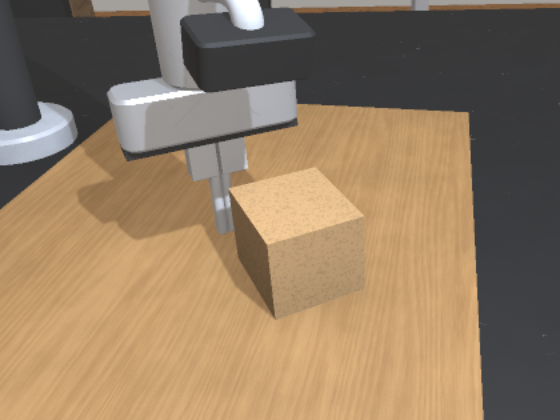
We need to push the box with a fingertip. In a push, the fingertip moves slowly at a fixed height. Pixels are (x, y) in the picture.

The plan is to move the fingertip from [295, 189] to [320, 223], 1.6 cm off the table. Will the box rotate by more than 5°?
Yes

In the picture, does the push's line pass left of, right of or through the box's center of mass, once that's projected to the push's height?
Right of it

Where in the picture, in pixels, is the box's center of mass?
[296, 238]
